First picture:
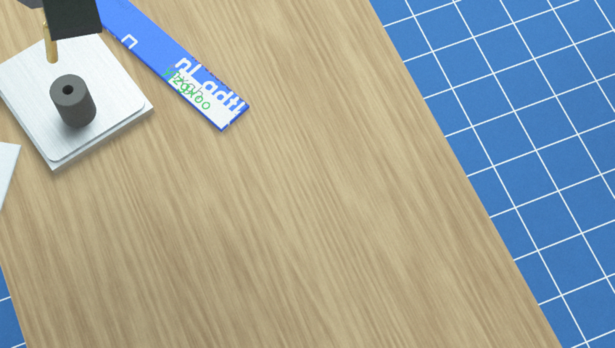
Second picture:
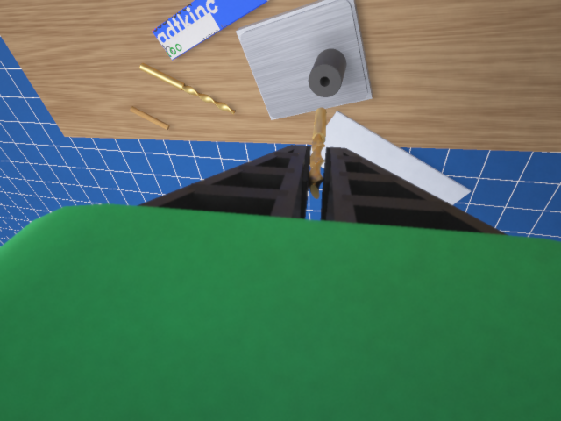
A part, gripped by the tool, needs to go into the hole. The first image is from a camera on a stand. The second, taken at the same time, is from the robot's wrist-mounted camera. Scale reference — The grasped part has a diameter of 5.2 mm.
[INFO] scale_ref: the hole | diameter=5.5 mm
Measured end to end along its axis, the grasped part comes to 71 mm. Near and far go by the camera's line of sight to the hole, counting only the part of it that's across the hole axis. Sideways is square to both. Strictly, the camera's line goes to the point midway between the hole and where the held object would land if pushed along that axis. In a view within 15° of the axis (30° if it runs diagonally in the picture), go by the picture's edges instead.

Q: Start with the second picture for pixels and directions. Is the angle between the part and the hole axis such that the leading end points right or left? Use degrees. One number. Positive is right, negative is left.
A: -4
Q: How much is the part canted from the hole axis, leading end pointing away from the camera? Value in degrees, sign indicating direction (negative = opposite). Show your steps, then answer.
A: If it were straight, the part would be seen about 30° from end-on
It's seen about 18° from end-on
Its back end leans 30 - 18 = 12° toward the camera, so its leading end points away from the camera
Final answer: 12
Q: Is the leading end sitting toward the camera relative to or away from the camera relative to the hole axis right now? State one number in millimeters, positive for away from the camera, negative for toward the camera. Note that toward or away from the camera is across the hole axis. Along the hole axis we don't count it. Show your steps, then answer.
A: The second picture: leading end at (321, 112), hole at (324, 81)
The first picture: leading end at (52, 59), hole at (67, 89)
Let g be the gap along the axis, d the offset away from the second picture's camera, and s the offset to the right in the second picture
s ≈ 3.3 mm
In the second picture it looks 13.0 mm out along the axis: 0.42 g + 0.91 d - 0.02 s = 13.0
In the first picture it looks 0.0 mm across the axis (right is positive): -0.91 d - 0.42 s = 0.0
Solving: g = 34.4 mm, d = -1.5 mm
Final answer: -1.5
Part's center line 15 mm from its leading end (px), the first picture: (50, 43)
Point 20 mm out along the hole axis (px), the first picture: (57, 68)
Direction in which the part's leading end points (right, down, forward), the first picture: [-0.21, 0.34, 0.92]
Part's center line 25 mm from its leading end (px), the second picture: (319, 132)
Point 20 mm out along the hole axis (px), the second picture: (318, 99)
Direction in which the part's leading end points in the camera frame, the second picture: [0.12, -0.56, 0.82]
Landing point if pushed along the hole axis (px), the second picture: (331, 81)
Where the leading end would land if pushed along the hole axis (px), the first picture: (70, 95)
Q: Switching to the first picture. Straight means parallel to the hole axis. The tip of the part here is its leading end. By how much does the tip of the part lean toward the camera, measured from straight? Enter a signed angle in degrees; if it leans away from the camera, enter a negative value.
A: -9°
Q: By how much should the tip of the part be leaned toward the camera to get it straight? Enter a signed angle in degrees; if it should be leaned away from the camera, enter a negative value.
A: 9°
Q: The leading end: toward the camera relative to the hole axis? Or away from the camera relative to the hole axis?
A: Toward
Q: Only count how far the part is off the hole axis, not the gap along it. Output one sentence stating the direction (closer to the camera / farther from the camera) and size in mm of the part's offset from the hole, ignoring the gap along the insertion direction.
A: The part is 3.6 mm closer to the camera.
